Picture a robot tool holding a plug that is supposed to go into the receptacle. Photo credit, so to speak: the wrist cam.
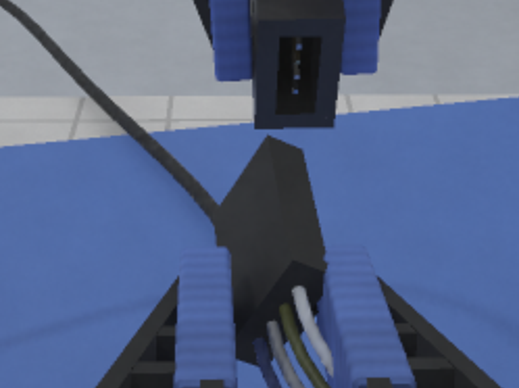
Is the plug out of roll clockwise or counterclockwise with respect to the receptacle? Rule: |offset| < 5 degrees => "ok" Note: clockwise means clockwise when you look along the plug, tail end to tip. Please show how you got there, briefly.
Across its tip, its midline runs from [239, 174] to [274, 188]
Matched to the receptacle, that would run from [236, 182] to [277, 180]
So it's rolled about 29° clockwise
So: clockwise

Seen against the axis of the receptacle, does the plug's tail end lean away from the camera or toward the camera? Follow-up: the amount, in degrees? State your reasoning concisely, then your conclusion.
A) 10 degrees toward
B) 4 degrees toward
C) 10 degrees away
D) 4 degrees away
If it were straight, the plug would be seen about 48° from end-on
It's seen about 38° from end-on
Its tail end leans 48 - 38 = 10° toward the camera, so its tip points away from the camera
So: A

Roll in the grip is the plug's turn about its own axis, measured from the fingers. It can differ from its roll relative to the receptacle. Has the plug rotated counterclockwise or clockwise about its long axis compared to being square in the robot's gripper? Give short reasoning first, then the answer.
Across its tip, its midline runs from [239, 174] to [274, 188]
Square in the fingers, that would run from [236, 182] to [277, 180]
So it's rolled about 29° clockwise
So: clockwise

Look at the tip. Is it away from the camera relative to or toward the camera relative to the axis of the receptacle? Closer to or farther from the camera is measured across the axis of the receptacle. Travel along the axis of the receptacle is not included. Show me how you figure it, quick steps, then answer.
Tip at [256, 181], receptacle at [297, 76]
Gap along the axis ≈ 19.5 mm
Pushed straight in, it lands at [251, 83]
Its miss has a component of 3.4 px away from the camera
Scale that way ≈ 4.95 px/mm
Offset = 3.4 / 4.95 = 0.7 mm
So: away

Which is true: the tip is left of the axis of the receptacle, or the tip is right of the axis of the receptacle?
left

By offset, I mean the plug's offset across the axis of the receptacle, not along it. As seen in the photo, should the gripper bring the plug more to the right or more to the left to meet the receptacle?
It should bring it more to the right.

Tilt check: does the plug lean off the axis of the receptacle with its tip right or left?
left

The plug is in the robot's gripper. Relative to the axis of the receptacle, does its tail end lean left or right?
right

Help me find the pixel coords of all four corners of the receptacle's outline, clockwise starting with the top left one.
[279, 36], [322, 36], [315, 114], [275, 114]

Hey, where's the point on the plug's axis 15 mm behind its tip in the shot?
[268, 254]

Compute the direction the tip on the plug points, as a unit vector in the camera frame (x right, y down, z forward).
[-0.08, -0.58, 0.81]

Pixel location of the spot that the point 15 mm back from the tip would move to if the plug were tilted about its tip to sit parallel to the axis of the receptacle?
[261, 269]
